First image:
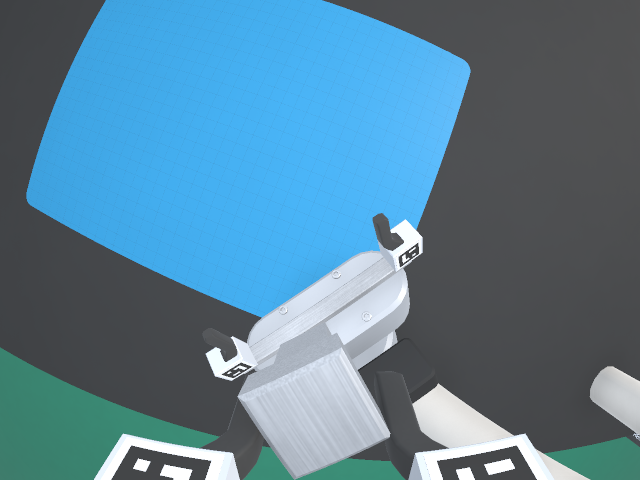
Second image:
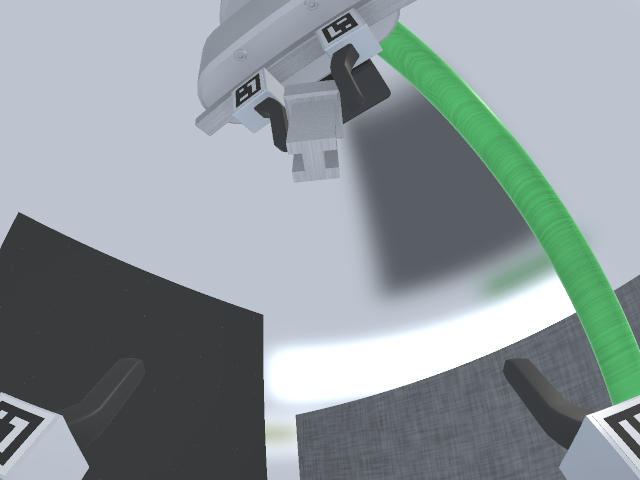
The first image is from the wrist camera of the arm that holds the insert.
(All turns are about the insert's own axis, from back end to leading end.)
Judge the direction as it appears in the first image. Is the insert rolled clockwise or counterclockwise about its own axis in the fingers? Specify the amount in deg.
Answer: 28° counterclockwise

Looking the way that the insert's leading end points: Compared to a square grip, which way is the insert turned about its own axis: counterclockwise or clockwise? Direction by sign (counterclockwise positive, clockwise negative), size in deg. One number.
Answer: 28

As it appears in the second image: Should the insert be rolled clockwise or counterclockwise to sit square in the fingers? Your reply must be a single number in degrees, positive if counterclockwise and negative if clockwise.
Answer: 28
